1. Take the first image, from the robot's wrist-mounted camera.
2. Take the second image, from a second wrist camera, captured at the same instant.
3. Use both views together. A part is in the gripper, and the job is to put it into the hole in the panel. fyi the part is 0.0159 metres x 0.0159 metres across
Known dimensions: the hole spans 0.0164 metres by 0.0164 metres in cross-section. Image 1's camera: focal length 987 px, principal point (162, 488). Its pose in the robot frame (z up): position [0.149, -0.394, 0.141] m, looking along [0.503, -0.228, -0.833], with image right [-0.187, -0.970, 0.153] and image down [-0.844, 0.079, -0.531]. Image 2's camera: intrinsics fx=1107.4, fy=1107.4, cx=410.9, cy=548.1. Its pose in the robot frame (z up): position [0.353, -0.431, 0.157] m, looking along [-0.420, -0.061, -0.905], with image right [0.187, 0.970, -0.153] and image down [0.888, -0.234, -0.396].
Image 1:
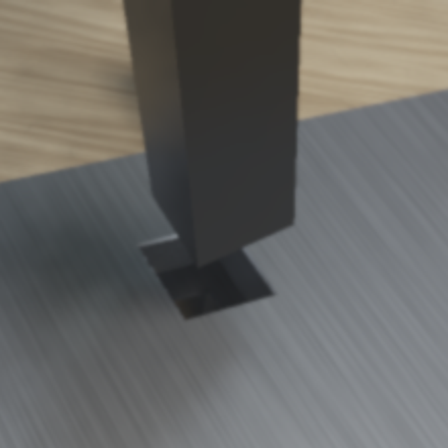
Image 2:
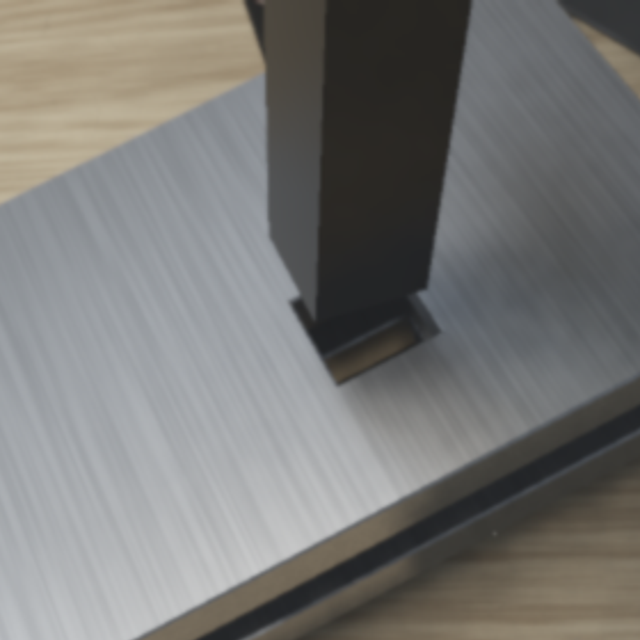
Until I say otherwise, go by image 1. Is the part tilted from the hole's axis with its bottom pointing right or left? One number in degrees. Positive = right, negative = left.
12.6
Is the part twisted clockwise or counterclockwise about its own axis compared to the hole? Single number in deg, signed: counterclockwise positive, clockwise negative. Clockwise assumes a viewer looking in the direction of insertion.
-1.2
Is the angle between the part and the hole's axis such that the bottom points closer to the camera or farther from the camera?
Farther
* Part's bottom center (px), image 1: (221, 209)
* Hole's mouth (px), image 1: (207, 269)
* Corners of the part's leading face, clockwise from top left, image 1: (151, 195), (244, 155), (294, 224), (197, 267)
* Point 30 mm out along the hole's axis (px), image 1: (249, 109)
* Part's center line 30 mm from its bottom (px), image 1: (211, 40)
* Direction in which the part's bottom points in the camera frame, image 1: [0.10, 0.44, 0.89]
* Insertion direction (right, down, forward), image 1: [-0.15, 0.53, 0.83]
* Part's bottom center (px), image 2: (347, 262)
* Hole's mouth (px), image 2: (364, 316)
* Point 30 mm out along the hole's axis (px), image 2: (315, 165)
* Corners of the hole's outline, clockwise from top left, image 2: (289, 302), (390, 250), (442, 330), (337, 384)
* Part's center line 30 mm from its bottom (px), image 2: (360, 62)
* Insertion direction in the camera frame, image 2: [0.15, 0.40, 0.91]
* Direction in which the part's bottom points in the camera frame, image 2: [-0.10, 0.50, 0.86]
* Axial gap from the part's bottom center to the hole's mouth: 12.2 mm
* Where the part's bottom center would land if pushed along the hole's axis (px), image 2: (365, 317)
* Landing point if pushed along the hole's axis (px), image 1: (206, 268)
